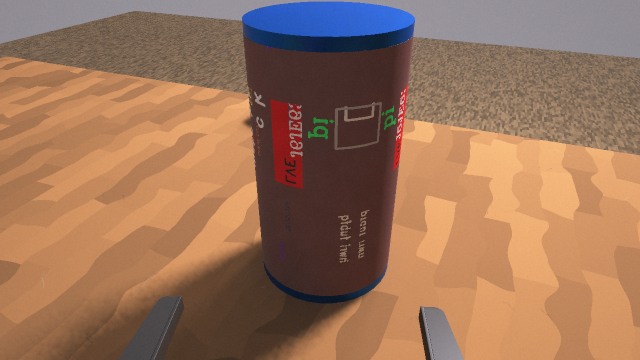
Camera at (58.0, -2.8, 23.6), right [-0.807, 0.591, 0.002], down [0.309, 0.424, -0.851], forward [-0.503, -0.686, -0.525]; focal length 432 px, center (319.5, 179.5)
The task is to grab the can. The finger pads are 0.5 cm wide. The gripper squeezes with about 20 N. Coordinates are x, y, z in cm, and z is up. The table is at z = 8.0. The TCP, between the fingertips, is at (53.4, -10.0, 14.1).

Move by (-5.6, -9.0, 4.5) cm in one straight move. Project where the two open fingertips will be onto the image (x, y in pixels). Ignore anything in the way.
(212, 46) and (365, 48)

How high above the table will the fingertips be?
10.6 cm

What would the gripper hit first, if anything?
The can
